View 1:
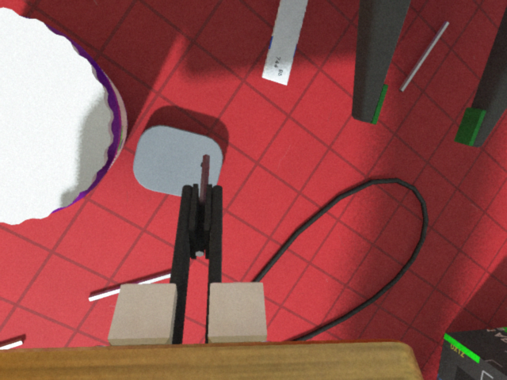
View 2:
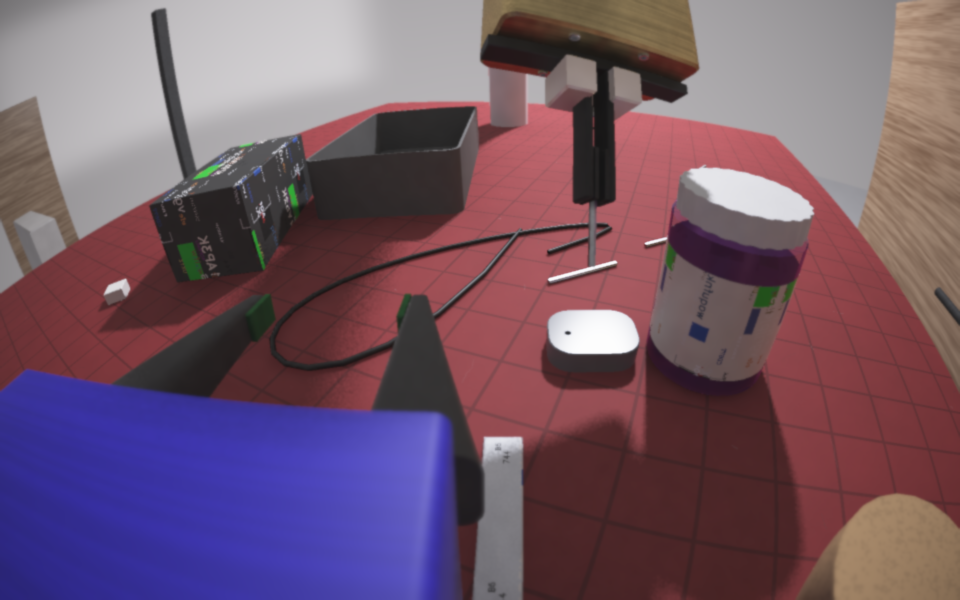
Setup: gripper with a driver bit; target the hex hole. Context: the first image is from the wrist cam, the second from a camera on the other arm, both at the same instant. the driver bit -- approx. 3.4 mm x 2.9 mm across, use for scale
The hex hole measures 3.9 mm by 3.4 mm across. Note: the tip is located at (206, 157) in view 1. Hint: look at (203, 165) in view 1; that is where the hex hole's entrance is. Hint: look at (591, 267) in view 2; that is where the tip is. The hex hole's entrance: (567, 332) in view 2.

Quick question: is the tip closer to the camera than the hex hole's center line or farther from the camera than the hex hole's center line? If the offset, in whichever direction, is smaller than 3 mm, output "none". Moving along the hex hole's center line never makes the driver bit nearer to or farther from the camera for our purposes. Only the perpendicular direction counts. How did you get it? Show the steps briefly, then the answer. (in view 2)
Tip at (591, 267), hex hole at (567, 332)
Gap along the axis ≈ 40.1 mm
Pushed straight in, it lands at (583, 341)
Its miss has a component of 6.9 px closer to the camera
Scale that way ≈ 1.31 px/mm
Offset = 6.9 / 1.31 = 5.3 mm
So: closer

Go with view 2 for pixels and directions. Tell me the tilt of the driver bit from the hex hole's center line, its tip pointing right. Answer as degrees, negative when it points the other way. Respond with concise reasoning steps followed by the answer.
Tip at (591, 267)
20 mm back along its center line: (592, 220)
If it were straight, that would be at (595, 223)
The difference has a component of 2.4 px left
At about 2.41 px/mm, that's 2.4 / 2.41 = 1.0 mm
Its rear end leans asin(1.0 / 20) = 3° that way, so its tip points right
So: 3

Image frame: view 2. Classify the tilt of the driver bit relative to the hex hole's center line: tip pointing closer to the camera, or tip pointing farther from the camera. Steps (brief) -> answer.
If it were straight, the driver bit would be seen about 61° from end-on
It's seen about 94° from end-on
Its rear end leans 94 - 61 = 33° farther from the camera, so its tip points closer to the camera
So: closer

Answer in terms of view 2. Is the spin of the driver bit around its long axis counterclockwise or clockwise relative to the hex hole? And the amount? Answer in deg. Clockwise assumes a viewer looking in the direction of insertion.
Hard to tell from this view: somewhere between 9 deg counterclockwise and 46 deg counterclockwise. A closer look or another angle would help.
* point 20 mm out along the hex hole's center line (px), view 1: (210, 169)
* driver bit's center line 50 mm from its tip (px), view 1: (200, 247)
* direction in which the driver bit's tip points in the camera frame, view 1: [-0.06, -0.66, 0.75]
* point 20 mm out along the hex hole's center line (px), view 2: (571, 298)
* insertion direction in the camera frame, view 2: [0.04, 0.83, 0.55]
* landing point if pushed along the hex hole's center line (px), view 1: (194, 150)
